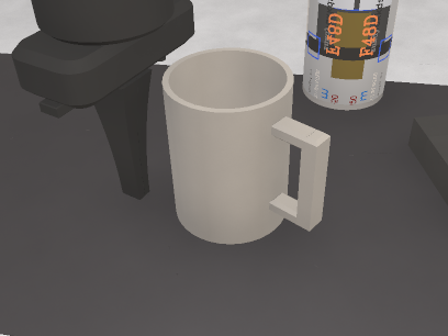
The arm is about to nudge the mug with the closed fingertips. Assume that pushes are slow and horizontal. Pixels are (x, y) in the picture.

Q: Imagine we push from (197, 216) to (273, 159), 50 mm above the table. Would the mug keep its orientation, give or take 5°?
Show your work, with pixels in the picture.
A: In the picture, it goes mostly right.
The center of mass is at (238, 158). Projected to the push's height, it's at (237, 143).
The push's line passes below the center of mass.
Pushing right, below the center of mass, turns it counterclockwise.
Answer: No.
